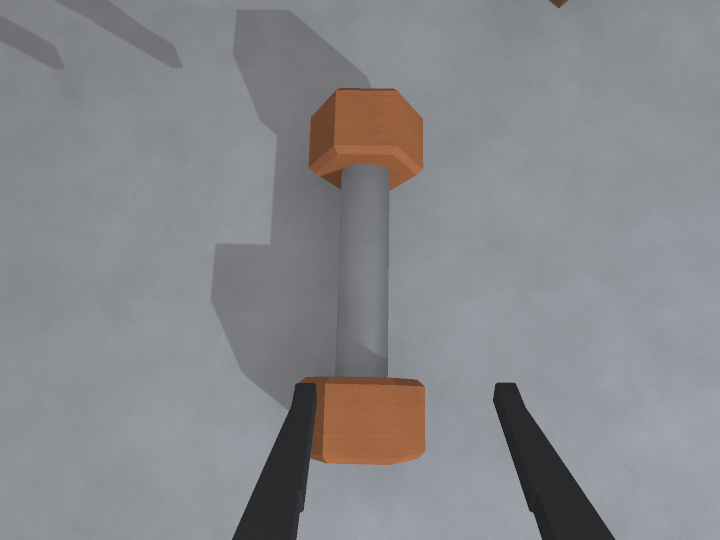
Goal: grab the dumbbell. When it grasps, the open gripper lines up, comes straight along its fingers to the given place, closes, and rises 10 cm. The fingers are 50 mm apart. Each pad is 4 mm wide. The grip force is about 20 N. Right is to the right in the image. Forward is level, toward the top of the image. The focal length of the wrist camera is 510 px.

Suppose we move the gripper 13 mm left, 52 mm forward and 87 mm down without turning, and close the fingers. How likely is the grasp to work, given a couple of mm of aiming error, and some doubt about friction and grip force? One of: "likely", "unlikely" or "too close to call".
likely
